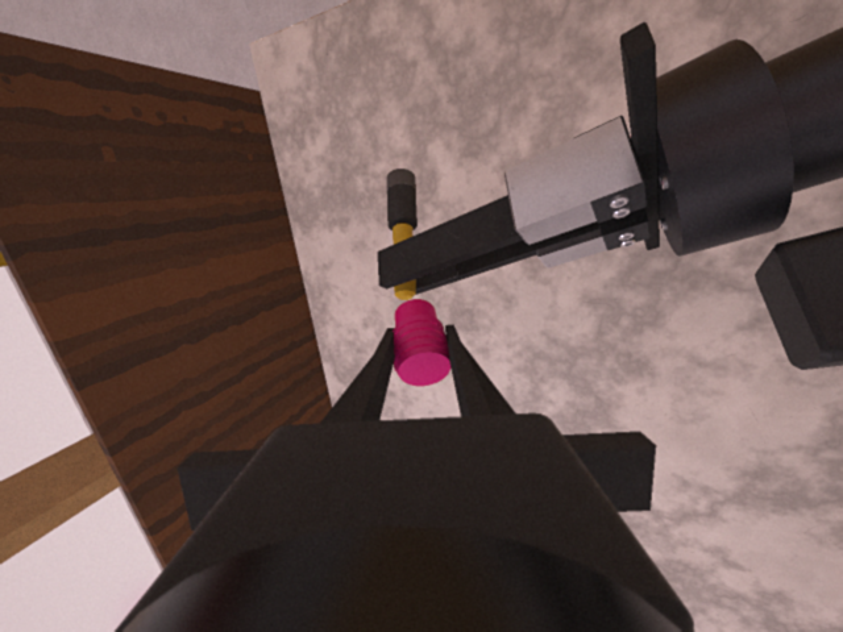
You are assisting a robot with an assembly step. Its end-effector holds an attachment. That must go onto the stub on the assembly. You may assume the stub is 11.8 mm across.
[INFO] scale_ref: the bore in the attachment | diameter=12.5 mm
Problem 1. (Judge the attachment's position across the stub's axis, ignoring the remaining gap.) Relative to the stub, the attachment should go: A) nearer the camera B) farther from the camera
B
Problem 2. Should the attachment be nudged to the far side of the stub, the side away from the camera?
Yes
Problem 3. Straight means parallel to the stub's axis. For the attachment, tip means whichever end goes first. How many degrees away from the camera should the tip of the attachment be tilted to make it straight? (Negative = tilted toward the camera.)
-31°
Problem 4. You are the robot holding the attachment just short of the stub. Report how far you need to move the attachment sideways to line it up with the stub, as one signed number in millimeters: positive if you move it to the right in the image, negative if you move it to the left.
-4.8 mm
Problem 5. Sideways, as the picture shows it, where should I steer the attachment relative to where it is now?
Further left
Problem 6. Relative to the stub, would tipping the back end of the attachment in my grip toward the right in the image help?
No
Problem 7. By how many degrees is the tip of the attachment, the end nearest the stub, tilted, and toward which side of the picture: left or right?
5° to the left
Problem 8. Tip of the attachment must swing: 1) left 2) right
2
